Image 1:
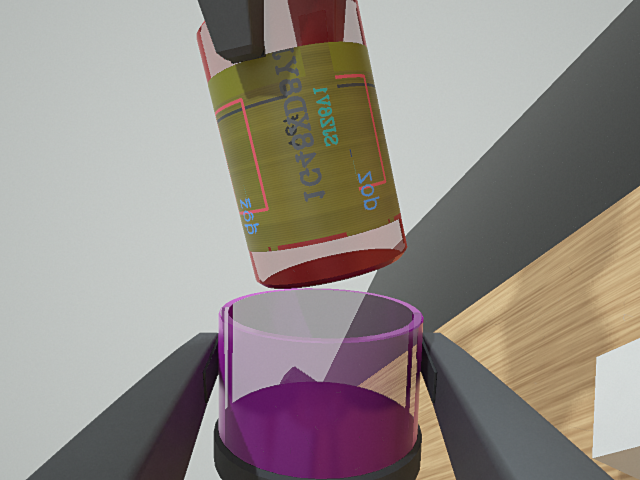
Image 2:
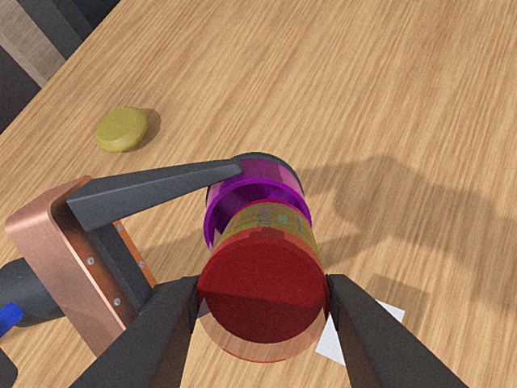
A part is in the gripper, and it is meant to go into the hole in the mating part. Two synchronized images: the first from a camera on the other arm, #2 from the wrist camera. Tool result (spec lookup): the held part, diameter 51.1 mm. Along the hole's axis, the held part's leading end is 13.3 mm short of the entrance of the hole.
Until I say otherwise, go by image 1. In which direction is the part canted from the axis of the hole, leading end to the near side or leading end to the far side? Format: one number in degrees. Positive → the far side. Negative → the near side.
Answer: 1.2

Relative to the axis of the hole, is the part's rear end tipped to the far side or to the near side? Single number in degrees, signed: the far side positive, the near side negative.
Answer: -1.2

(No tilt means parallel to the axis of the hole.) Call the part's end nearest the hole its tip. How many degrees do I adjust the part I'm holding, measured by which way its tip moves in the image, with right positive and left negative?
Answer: -14.1°

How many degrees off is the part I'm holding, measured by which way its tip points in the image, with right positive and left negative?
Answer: 14.1°

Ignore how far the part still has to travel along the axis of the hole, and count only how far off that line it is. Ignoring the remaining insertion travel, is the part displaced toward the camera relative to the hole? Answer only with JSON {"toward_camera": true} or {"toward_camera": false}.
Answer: {"toward_camera": false}

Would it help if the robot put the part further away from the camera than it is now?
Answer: No

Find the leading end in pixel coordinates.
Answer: (332, 266)

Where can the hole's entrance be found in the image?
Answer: (321, 309)

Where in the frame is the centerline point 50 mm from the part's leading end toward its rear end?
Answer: (298, 117)

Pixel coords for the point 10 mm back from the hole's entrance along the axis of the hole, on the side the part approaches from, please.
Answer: (321, 279)

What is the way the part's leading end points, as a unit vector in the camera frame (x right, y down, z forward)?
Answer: [0.22, 0.97, 0.13]

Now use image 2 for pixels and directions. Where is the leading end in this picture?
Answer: (269, 241)

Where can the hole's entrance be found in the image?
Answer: (257, 229)

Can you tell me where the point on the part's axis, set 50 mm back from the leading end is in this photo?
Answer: (265, 273)

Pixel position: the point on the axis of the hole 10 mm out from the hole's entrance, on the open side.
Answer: (258, 237)

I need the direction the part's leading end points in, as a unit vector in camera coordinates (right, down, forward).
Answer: [0.06, -0.17, 0.98]

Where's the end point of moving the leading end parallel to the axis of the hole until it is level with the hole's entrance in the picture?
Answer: (267, 231)

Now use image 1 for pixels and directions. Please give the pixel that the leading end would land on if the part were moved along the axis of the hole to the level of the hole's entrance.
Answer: (331, 306)
